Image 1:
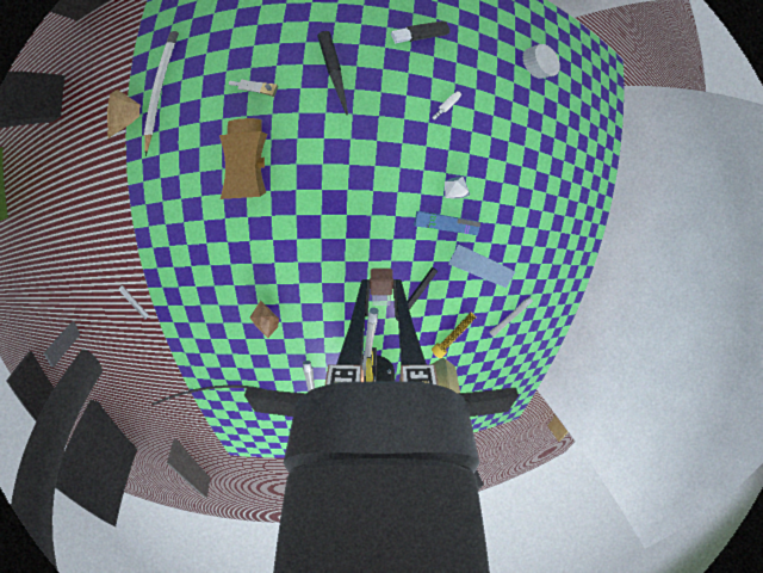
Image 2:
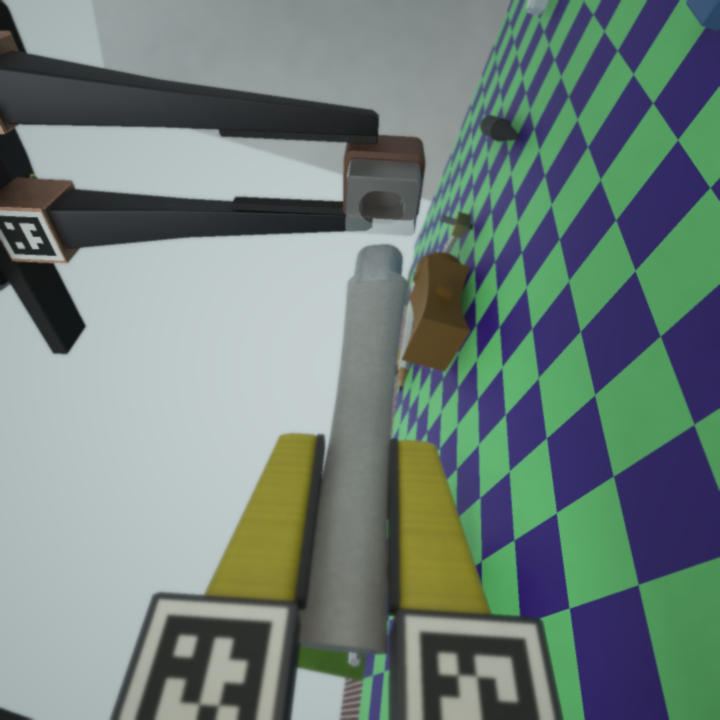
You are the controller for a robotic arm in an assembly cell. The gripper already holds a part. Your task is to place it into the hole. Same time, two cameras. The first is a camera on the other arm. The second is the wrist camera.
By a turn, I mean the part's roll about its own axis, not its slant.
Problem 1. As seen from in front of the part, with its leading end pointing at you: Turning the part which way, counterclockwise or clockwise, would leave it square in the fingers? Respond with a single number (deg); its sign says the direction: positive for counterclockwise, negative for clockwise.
12
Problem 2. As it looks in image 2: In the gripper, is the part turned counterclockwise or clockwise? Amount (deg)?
12° counterclockwise
